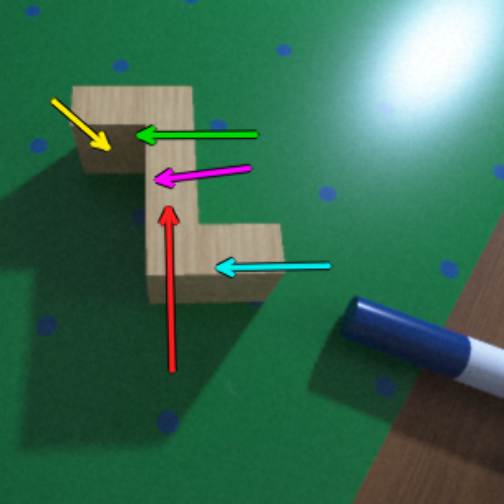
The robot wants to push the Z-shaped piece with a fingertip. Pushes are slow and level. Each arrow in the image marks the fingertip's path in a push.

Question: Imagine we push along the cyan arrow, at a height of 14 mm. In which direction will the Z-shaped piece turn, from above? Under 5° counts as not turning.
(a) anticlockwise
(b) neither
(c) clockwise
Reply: c
